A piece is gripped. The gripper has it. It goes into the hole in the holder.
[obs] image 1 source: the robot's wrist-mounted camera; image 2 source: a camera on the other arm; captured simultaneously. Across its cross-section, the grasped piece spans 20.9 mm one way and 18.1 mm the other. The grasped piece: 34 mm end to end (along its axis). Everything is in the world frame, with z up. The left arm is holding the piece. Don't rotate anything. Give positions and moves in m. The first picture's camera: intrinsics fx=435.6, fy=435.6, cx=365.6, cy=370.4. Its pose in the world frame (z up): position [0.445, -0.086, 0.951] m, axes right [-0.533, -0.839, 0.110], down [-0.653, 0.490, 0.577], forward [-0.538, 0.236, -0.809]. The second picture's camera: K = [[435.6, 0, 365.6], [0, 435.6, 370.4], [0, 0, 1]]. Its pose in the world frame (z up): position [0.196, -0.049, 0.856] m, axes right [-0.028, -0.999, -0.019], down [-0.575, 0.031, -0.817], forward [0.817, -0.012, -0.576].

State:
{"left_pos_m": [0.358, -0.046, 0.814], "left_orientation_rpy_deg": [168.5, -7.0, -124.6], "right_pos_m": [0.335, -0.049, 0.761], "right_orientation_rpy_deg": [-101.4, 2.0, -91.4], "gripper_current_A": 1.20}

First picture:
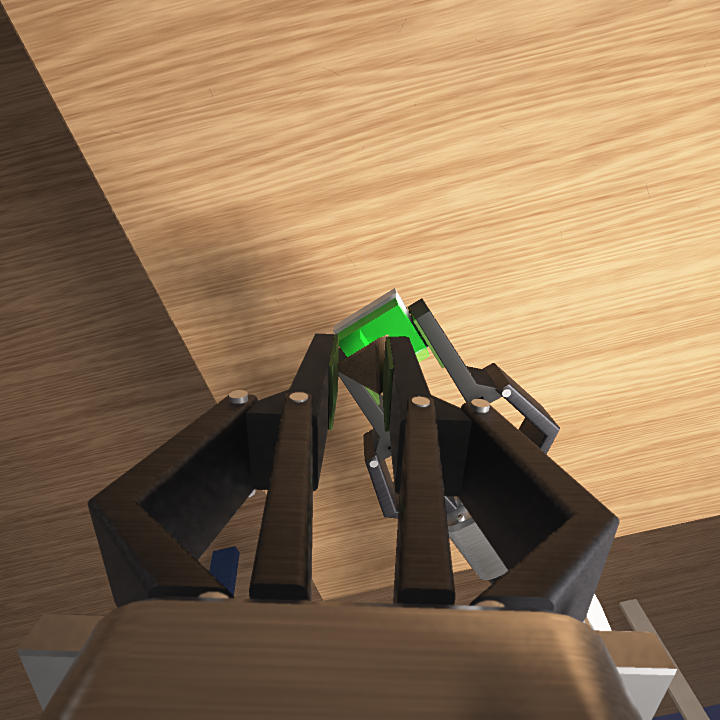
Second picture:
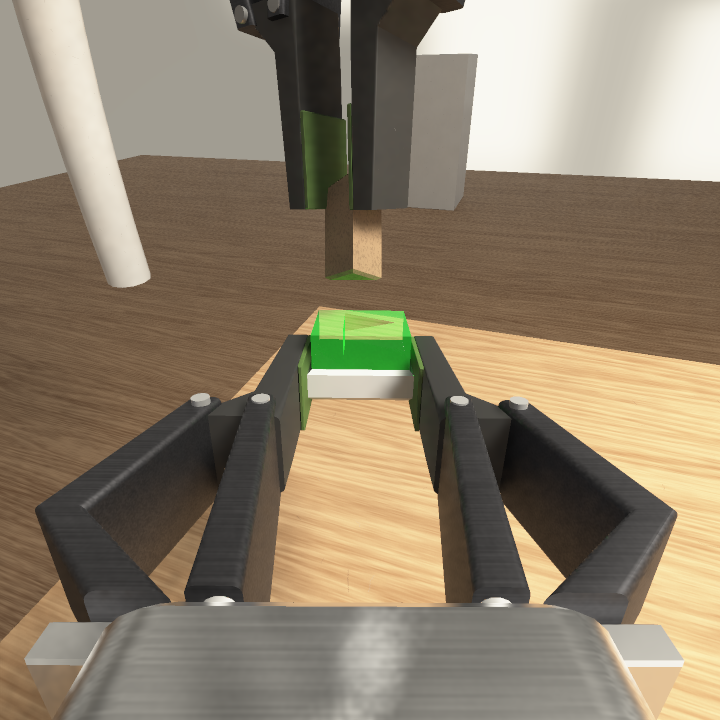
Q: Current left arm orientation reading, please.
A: [168.5, -7.0, -124.6]
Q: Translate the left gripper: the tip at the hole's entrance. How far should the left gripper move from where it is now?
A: [-0.007, -0.002, -0.014]
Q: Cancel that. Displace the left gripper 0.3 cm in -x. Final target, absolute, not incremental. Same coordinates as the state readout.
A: [0.355, -0.046, 0.814]
